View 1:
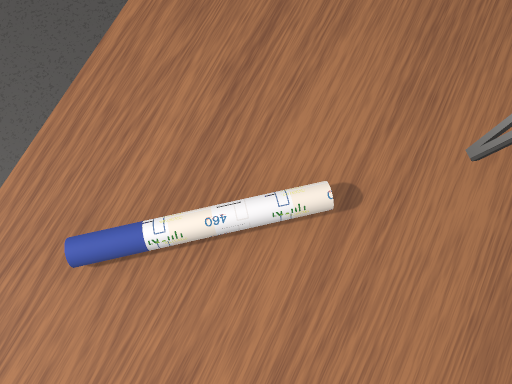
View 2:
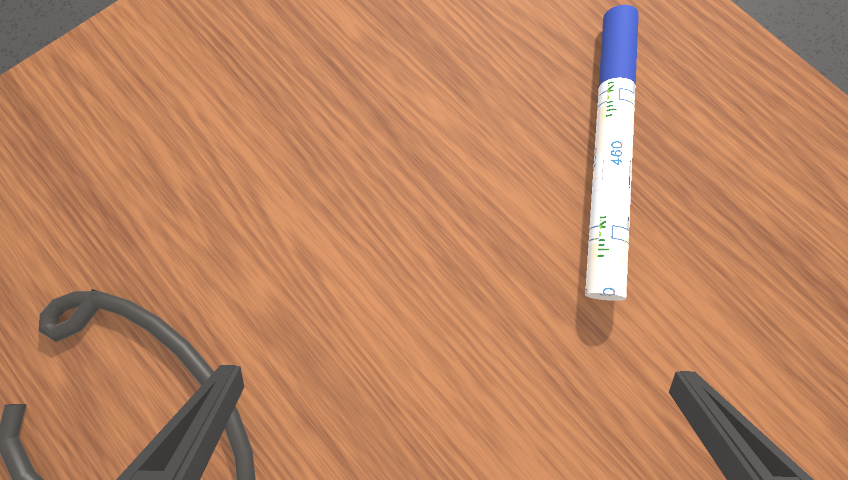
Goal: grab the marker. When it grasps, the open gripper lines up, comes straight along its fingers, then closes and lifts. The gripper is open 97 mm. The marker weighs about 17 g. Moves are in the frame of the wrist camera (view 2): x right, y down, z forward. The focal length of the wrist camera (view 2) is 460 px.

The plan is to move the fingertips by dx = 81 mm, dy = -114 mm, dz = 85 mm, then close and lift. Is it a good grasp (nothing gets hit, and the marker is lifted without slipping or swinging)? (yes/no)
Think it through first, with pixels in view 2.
Open fingertips: (522, 34) and (757, 40)
Their height above the table: 39 mm
Way in: clear.
Between the pads: nothing. They close 27 mm short of it.
Answer: no

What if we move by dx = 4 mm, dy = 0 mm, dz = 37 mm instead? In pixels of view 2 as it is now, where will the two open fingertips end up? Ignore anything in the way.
(304, 340) and (621, 344)
